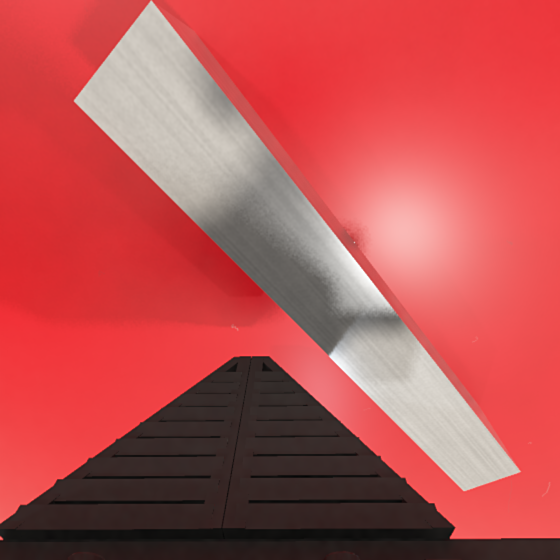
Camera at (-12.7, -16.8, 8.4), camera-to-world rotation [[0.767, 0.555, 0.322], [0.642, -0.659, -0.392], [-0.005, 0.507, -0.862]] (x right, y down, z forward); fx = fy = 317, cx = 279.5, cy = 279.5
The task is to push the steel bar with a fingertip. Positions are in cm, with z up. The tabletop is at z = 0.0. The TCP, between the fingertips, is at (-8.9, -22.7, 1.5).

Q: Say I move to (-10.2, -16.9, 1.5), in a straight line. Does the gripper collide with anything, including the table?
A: Yes.

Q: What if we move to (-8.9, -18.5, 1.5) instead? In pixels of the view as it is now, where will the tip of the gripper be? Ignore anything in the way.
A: (355, 269)

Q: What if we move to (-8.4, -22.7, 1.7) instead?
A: (263, 376)

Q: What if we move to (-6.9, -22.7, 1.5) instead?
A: (300, 392)

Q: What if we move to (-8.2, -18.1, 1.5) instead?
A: (386, 273)
